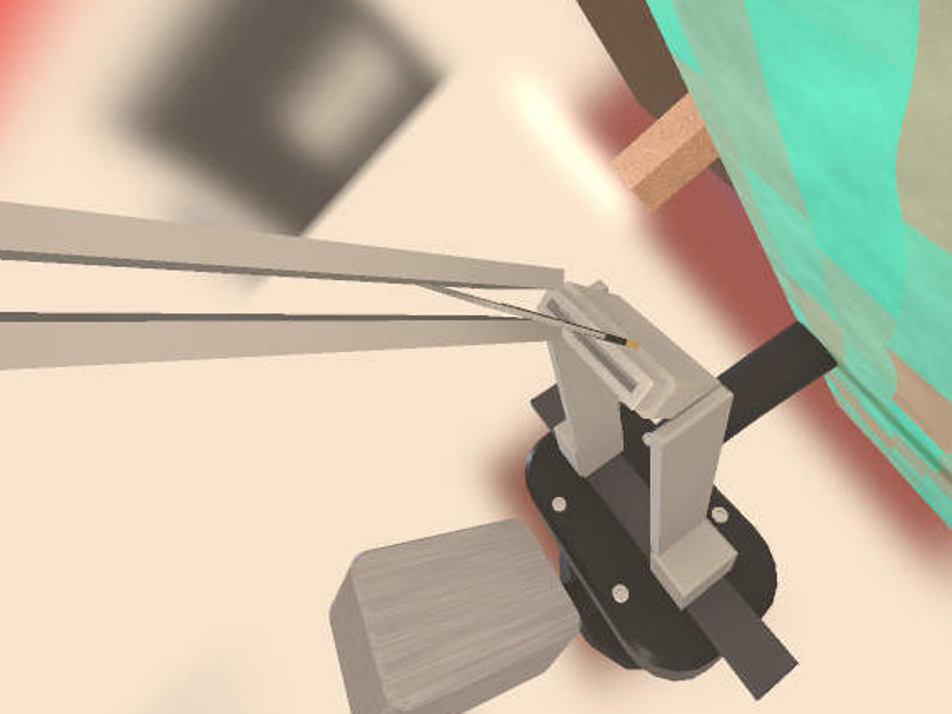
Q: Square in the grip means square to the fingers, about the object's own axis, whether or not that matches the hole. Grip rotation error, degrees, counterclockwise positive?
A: -9.7°

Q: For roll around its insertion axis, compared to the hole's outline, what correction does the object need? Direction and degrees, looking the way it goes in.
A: Clockwise 23.6°

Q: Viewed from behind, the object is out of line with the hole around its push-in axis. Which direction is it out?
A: Counterclockwise

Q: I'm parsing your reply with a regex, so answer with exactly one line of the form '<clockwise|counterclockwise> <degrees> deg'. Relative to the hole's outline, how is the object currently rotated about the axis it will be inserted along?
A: counterclockwise 23.6 deg

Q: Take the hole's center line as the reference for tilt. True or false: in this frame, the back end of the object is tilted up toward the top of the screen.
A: True

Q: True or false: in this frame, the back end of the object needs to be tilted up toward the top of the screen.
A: False

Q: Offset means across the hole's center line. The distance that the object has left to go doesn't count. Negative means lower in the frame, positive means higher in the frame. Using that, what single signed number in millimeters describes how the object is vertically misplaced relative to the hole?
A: +2.1 mm

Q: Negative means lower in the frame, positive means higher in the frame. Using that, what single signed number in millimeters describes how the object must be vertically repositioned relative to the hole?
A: -2.1 mm
